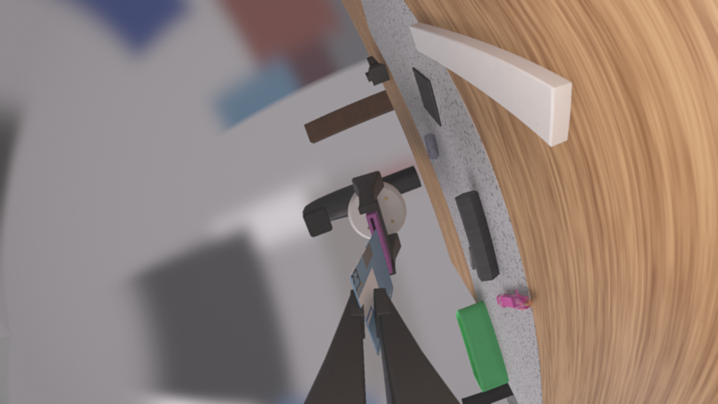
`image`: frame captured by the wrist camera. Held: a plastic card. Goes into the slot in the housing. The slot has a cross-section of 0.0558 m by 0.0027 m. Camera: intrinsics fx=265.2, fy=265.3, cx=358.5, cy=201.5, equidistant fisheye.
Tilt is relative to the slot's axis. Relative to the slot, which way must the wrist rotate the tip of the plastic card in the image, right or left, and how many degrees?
Left, 8 degrees

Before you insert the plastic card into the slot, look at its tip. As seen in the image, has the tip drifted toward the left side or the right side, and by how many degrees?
The right side, 8 degrees

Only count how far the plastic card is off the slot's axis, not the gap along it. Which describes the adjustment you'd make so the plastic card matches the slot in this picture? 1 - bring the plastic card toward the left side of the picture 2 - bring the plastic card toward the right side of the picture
1

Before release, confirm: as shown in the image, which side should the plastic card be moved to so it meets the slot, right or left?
Left

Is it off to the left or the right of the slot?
right

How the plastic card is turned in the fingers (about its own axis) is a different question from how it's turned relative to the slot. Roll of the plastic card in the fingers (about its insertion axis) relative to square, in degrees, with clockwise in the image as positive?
-15°

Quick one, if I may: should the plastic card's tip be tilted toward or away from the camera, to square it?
Toward

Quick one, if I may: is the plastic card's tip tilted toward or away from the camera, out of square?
Away

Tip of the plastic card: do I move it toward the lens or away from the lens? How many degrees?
Toward the lens, 2°
